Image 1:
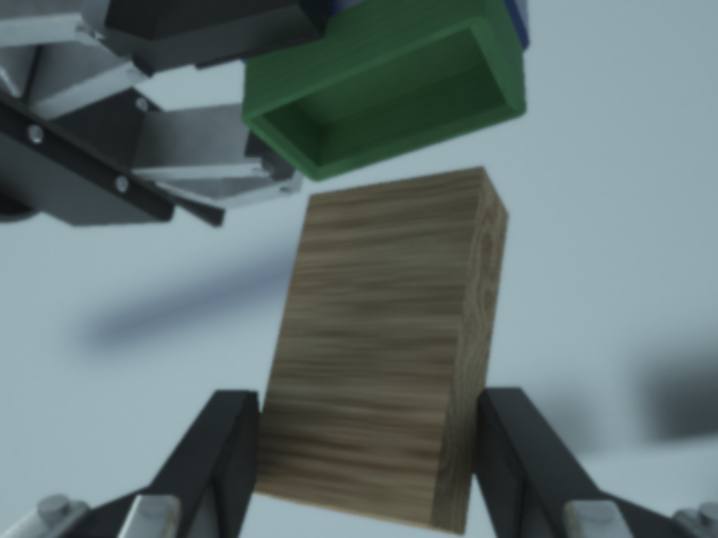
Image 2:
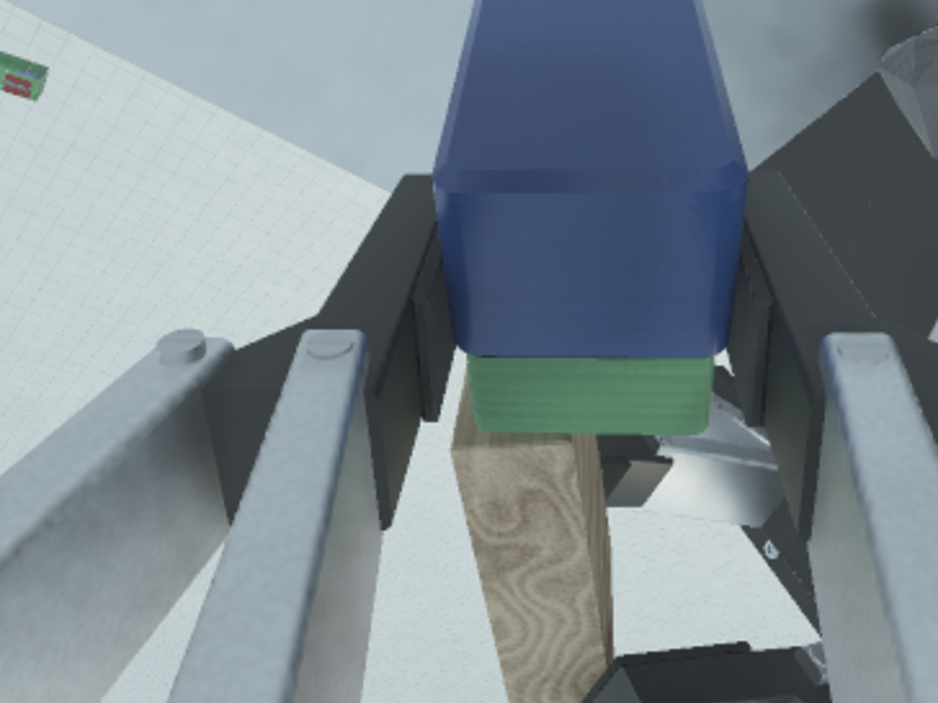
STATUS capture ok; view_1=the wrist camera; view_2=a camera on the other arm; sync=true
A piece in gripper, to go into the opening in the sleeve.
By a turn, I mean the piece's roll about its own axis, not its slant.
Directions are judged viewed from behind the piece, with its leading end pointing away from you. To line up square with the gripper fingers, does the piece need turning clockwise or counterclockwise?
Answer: clockwise
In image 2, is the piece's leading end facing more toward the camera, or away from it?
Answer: toward
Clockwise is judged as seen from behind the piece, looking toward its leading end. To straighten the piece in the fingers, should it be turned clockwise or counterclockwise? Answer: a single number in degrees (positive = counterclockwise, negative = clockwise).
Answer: -27
